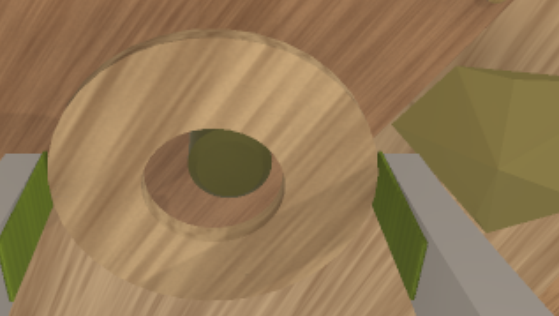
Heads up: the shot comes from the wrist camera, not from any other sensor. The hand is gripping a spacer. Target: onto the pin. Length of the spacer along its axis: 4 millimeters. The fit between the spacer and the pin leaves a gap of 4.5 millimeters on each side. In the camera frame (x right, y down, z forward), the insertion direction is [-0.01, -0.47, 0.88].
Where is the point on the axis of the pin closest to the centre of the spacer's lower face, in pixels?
[231, 193]
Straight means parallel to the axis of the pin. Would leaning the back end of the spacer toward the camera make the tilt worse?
No
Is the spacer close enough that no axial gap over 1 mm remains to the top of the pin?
no
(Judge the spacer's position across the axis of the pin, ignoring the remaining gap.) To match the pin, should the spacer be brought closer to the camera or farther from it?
Farther
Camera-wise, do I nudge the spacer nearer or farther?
farther
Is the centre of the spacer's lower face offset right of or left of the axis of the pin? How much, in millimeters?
3.5 mm left
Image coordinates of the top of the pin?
[230, 169]
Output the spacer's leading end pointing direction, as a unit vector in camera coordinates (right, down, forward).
[-0.01, -0.50, 0.86]
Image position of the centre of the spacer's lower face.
[213, 175]
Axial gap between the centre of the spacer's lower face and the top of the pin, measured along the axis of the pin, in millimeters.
8.4 mm
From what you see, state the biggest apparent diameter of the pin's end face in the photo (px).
67
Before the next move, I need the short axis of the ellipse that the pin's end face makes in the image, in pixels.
55
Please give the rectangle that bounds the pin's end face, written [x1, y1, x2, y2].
[196, 141, 263, 196]
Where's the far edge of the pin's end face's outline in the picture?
[230, 196]
